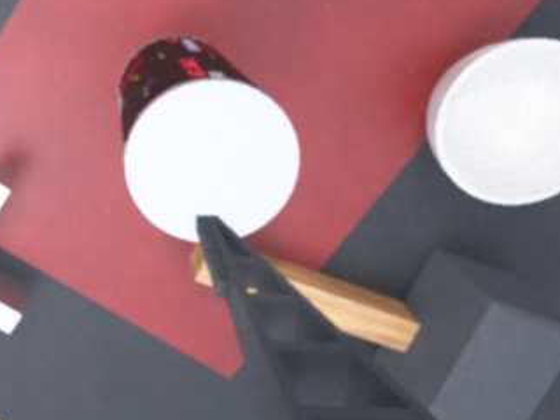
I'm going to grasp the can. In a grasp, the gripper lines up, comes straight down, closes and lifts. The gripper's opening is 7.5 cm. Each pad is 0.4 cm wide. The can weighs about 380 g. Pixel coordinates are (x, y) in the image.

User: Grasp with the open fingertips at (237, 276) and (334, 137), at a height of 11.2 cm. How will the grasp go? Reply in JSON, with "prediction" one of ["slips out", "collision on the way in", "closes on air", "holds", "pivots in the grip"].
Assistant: {"prediction": "closes on air"}
